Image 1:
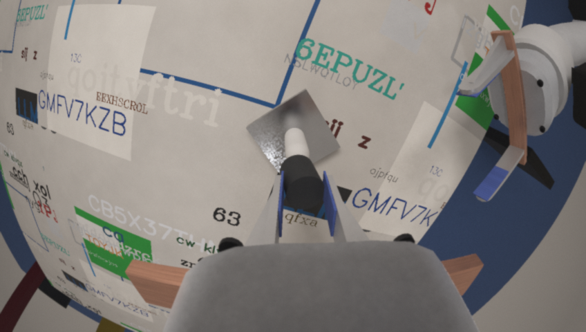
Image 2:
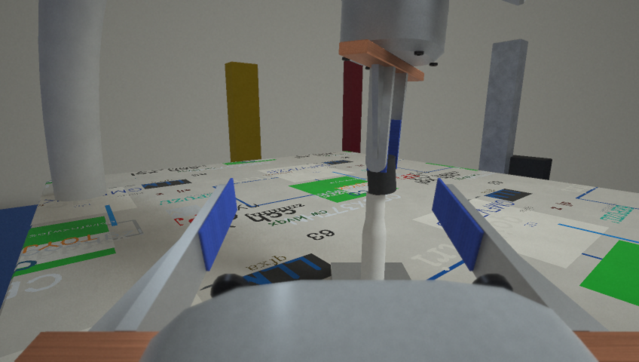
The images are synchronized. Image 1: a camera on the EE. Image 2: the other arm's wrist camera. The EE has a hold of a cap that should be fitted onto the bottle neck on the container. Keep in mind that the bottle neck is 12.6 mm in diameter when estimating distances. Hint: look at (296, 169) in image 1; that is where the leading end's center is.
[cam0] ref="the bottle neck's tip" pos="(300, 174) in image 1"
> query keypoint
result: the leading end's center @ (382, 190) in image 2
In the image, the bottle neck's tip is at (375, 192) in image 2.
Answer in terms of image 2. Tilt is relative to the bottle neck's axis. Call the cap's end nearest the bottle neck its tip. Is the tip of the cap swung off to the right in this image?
Yes.
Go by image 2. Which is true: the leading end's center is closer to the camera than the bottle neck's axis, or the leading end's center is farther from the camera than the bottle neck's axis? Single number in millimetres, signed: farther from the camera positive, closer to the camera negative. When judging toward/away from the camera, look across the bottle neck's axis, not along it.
1
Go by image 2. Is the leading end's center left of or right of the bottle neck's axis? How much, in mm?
Right, 4 mm
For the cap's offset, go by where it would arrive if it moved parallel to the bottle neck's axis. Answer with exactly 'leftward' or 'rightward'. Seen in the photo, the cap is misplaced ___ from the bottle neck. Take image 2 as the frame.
rightward
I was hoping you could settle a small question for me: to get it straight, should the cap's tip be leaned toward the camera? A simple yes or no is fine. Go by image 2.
Yes
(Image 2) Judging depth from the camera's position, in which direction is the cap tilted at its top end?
Toward the camera's position
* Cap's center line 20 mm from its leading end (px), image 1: (305, 190)
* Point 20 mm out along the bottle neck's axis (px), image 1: (304, 193)
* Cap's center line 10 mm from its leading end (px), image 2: (381, 175)
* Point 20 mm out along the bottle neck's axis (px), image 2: (377, 162)
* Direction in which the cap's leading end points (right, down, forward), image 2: [0.12, 0.95, 0.29]
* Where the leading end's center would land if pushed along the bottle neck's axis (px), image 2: (382, 192)
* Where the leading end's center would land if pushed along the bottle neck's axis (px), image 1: (296, 168)
